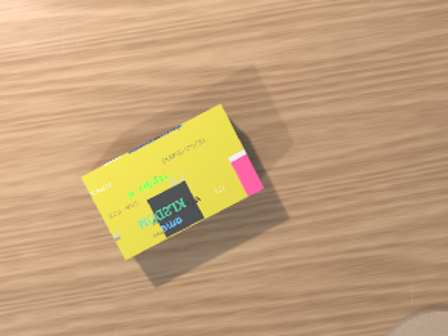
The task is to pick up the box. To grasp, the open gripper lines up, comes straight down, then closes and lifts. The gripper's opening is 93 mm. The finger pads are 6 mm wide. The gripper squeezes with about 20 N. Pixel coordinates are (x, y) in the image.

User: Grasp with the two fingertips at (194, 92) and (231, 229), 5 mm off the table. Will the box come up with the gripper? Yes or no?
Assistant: Yes
